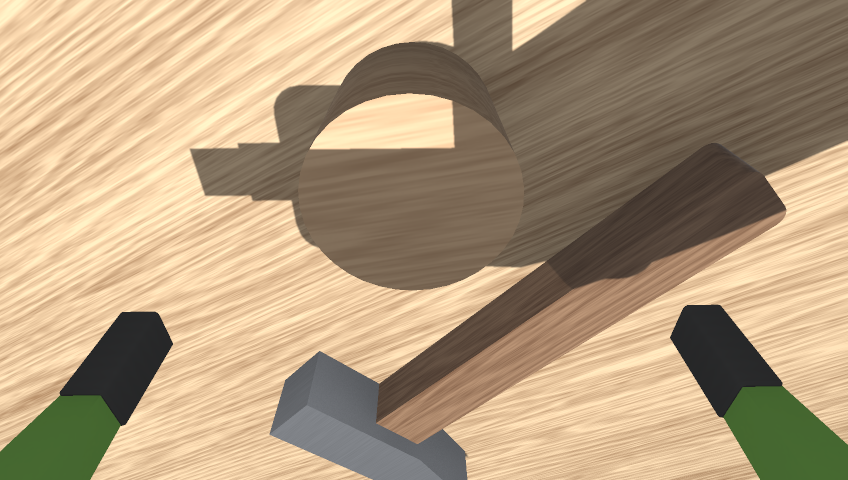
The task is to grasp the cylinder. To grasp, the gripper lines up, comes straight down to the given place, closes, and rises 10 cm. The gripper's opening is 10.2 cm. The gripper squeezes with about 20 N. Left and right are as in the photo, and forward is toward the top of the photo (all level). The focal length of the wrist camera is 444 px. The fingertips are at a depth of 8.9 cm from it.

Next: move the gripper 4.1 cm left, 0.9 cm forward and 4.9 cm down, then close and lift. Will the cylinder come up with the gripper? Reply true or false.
false

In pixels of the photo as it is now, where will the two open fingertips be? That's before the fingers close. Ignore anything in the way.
[89, 177] and [455, 174]

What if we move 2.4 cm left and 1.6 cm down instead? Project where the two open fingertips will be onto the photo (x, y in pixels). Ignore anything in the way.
[97, 276] and [540, 271]

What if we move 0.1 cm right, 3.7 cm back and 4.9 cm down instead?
[272, 298] and [573, 294]

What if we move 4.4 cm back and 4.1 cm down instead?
[268, 330] and [573, 326]

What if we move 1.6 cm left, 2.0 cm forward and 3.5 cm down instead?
[138, 160] and [564, 156]

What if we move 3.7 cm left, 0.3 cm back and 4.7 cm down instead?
[118, 219] and [470, 215]

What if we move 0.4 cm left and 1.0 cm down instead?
[170, 293] and [634, 287]
